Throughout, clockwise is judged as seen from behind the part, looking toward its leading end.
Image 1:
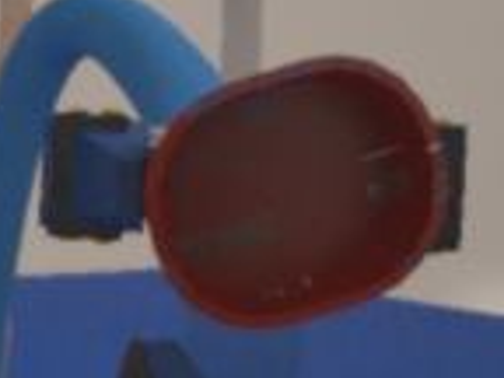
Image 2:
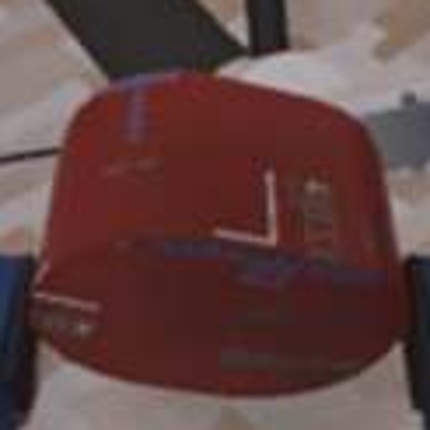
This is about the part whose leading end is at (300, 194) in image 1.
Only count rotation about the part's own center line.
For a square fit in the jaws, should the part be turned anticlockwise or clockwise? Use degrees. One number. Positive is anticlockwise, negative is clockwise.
18.5
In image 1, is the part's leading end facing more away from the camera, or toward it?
Toward
